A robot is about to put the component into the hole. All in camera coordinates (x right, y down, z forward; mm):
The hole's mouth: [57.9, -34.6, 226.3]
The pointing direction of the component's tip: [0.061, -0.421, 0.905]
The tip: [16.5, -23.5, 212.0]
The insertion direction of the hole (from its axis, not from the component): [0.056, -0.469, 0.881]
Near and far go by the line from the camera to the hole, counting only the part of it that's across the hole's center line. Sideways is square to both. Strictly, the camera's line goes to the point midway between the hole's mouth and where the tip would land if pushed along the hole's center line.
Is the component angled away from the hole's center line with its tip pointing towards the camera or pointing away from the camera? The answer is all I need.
Away
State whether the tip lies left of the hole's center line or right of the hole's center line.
Left
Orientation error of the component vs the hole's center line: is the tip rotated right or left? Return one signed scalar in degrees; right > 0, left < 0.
-1
